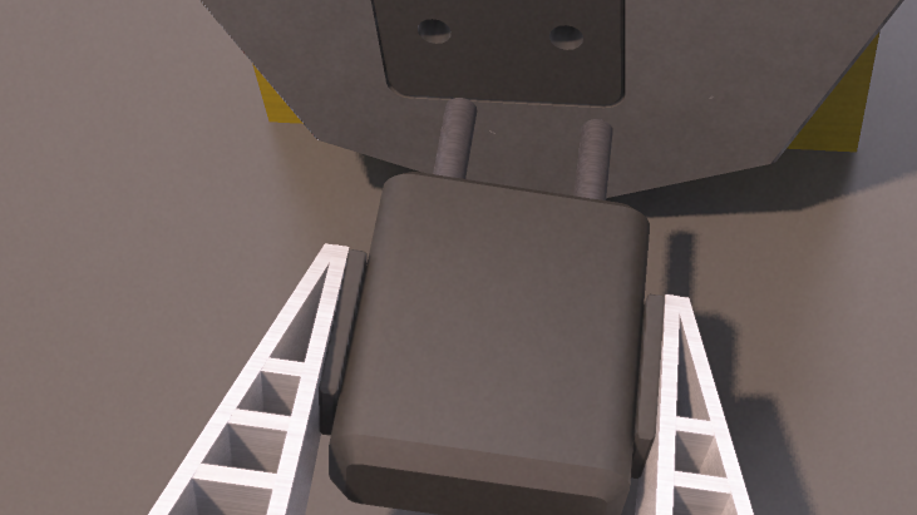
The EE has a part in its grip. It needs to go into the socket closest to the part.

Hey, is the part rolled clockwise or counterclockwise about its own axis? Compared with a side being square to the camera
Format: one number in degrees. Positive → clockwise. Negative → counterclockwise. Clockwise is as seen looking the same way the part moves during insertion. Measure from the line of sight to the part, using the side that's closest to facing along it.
1
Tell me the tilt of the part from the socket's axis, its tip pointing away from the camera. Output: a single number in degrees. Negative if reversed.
0
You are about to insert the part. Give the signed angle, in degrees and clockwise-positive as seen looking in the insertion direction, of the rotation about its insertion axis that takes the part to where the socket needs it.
-9°
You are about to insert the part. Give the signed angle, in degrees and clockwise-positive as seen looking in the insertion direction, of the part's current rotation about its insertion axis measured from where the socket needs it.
+9°
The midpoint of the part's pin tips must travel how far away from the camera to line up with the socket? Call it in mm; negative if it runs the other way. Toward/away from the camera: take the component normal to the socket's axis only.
-1.2
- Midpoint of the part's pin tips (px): [529, 116]
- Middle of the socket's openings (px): [500, 34]
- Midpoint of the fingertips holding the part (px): [504, 295]
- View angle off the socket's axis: 46 degrees
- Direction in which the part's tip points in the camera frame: [0.08, -0.82, 0.57]
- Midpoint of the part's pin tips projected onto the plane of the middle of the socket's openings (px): [539, 46]
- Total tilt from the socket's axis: 0 degrees
